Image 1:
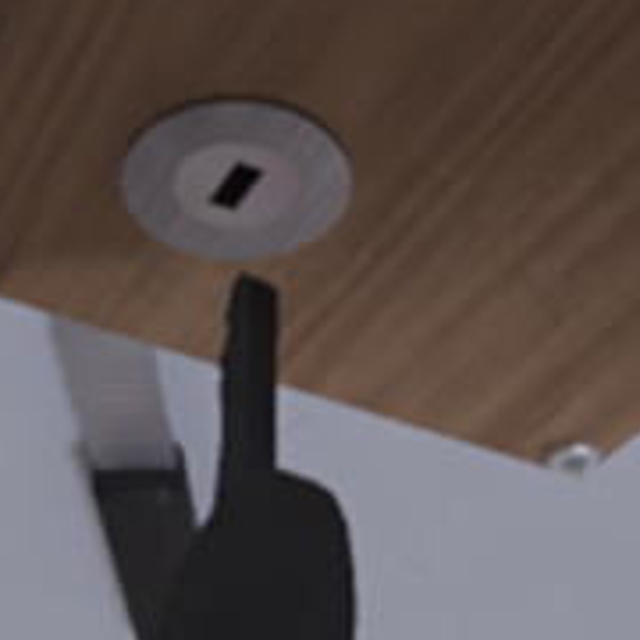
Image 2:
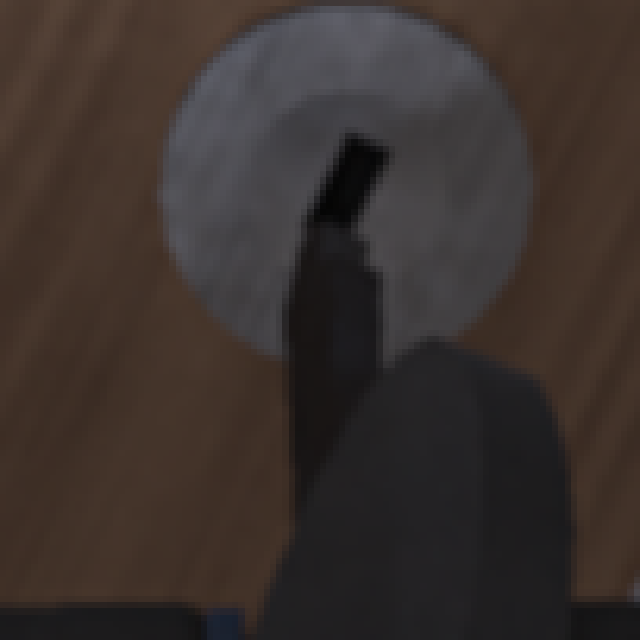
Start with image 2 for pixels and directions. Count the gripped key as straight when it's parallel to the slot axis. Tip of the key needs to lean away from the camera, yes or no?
Yes

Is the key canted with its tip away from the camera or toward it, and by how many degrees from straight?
Tip toward the camera, 6°

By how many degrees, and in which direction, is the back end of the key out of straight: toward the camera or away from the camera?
6°, away from the camera

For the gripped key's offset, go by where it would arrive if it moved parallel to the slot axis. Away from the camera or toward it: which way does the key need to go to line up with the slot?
away

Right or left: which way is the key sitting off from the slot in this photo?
left

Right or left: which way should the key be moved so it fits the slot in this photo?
right

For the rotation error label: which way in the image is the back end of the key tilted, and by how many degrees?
Right, 2°

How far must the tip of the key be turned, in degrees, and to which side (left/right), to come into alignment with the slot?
2 degrees, right
